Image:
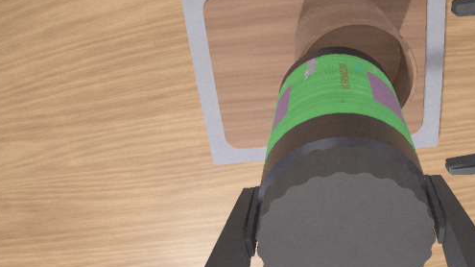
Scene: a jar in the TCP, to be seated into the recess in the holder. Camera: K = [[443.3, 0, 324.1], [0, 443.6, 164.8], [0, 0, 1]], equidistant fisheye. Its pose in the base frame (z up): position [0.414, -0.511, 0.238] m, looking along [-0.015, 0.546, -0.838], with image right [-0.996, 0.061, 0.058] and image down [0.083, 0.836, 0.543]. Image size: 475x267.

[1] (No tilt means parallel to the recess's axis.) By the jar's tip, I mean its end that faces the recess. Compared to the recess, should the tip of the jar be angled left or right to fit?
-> Left.
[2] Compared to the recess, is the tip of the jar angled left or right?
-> Right.
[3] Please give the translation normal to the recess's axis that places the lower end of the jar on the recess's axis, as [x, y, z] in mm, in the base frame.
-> [-9.5, -6.1, 0.0]
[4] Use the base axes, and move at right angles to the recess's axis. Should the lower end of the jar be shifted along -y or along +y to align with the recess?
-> -y
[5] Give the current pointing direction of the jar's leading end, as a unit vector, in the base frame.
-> [-0.05, 0.00, -1.00]
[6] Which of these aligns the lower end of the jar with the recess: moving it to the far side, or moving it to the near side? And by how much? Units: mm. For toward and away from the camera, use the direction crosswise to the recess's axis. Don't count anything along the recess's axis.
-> near side, 4.2 mm
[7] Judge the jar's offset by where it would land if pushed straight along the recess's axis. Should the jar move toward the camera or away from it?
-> toward
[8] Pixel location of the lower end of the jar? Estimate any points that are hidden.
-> (336, 99)
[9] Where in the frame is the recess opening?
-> (356, 80)
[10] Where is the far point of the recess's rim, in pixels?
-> (368, 129)
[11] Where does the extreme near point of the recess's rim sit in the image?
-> (342, 26)
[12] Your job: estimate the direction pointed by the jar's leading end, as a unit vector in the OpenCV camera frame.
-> [-0.01, -0.54, 0.84]
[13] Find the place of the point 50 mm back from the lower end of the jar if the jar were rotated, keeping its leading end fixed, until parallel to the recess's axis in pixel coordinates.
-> (348, 163)
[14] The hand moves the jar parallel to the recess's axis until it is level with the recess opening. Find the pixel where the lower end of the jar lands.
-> (335, 95)
